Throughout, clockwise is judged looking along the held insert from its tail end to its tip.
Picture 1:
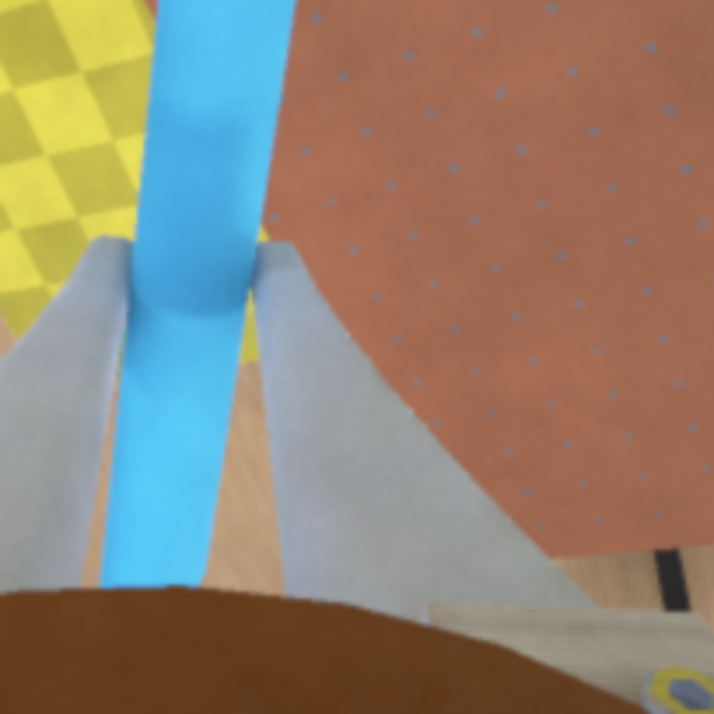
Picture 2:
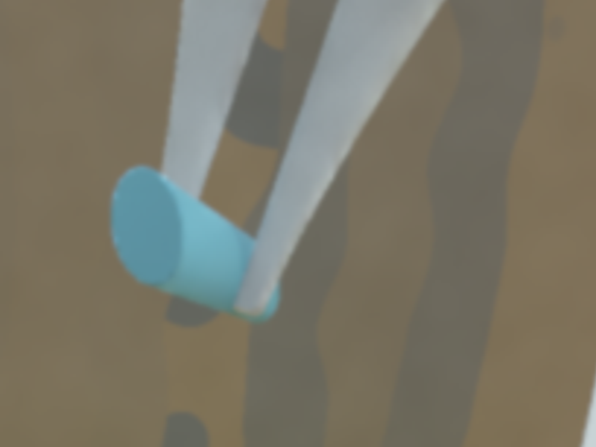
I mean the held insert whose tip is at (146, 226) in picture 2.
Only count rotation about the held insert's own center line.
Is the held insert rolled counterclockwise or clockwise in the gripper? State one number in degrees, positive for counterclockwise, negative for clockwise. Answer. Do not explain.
-31
